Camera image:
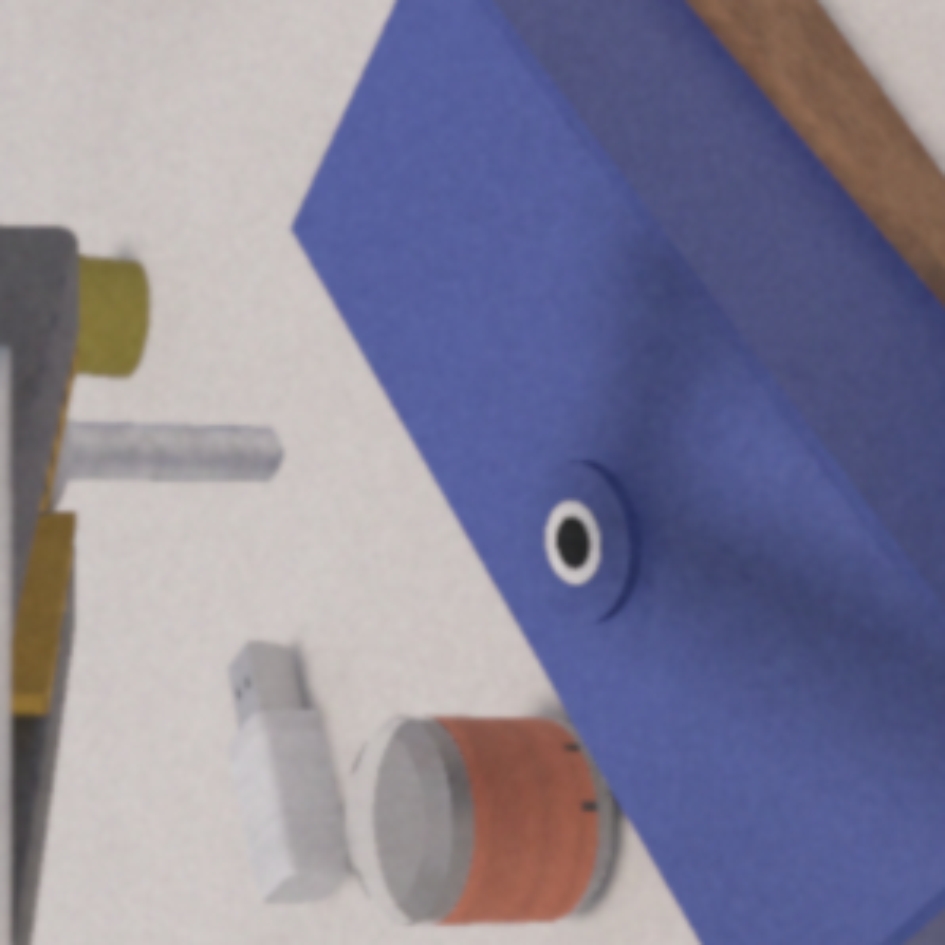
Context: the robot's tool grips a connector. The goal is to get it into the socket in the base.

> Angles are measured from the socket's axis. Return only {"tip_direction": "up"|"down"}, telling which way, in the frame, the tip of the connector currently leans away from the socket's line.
{"tip_direction": "down"}

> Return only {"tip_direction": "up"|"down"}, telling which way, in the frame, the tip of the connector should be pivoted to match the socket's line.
{"tip_direction": "up"}

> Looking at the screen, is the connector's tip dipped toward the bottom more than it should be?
Yes

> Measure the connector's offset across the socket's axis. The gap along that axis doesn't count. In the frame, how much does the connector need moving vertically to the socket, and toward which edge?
8.4 mm, toward the bottom edge

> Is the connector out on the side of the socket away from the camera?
No
